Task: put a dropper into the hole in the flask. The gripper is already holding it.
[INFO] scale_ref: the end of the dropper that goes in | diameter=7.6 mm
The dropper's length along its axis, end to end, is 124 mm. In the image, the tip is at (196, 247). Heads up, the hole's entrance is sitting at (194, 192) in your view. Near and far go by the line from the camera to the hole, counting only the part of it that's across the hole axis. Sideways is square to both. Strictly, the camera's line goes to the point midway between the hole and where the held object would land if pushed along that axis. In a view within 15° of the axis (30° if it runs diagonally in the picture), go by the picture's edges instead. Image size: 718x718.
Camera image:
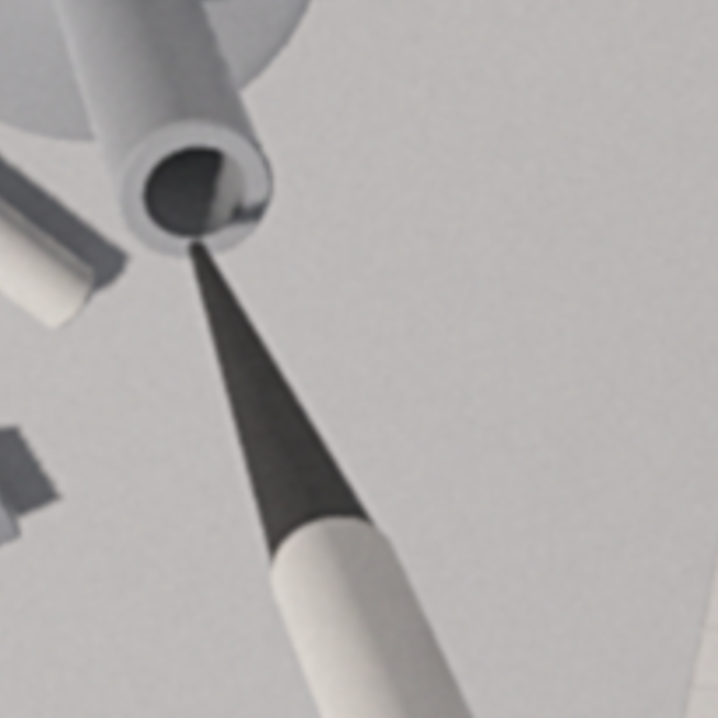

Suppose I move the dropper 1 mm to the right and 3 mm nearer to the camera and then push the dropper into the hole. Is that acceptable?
Not yet. Swing the dropper's back end 2.5 degrees further from the camera, pivoting on its tip. Then make that move, and push it straight in.
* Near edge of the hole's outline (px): (179, 148)
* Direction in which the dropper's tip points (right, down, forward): [0.00, -0.39, 0.92]
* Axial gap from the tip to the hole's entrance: 4 mm
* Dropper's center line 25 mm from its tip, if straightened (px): (251, 406)
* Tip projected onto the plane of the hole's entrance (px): (188, 225)
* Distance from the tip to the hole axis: 3 mm
